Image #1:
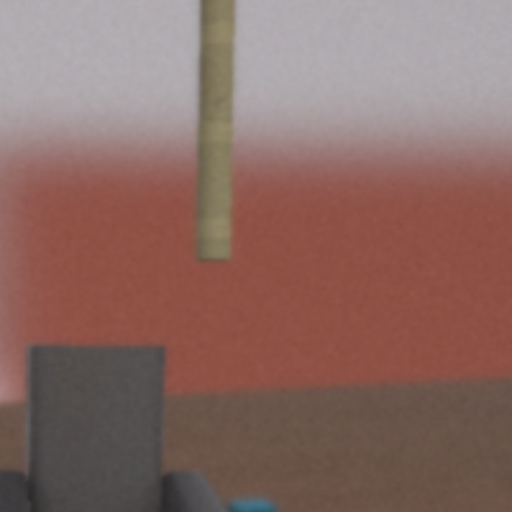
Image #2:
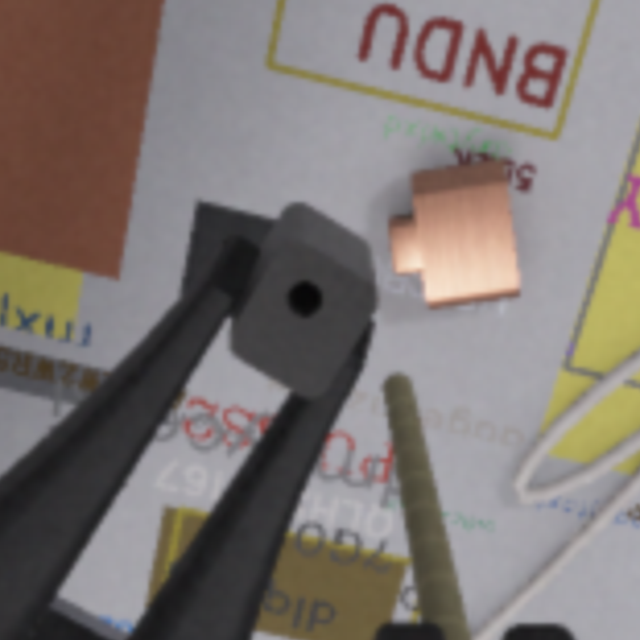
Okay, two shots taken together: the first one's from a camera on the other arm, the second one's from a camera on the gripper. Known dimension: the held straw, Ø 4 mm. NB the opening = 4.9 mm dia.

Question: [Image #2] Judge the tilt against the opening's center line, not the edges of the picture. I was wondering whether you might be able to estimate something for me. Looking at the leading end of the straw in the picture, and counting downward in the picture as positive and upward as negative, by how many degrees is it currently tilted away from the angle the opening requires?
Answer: +2°

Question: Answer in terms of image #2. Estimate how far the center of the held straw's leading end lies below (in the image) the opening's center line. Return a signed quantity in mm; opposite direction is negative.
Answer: 9

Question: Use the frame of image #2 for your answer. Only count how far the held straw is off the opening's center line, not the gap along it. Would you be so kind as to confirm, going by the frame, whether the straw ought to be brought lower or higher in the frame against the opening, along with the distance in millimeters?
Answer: Higher, 9 mm

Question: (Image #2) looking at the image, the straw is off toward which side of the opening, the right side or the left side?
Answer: the right side

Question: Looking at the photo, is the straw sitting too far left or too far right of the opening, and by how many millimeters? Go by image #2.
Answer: Too far right, 12 mm

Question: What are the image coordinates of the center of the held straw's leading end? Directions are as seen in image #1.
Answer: (212, 259)

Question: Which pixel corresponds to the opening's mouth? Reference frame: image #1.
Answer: (79, 345)

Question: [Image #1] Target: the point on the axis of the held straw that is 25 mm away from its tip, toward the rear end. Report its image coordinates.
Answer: (217, 37)

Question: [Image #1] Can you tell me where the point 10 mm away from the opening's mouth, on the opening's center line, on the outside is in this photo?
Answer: (81, 260)

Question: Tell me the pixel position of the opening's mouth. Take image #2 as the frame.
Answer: (304, 299)

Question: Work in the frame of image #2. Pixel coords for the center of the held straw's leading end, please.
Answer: (397, 387)

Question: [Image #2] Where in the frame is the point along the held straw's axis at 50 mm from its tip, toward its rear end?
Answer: (420, 501)

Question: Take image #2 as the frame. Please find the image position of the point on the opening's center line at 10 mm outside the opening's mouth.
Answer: (304, 316)

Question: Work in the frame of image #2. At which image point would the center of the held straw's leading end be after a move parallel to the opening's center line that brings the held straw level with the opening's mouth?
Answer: (394, 368)

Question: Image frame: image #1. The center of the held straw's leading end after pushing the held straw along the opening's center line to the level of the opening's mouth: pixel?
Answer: (209, 345)
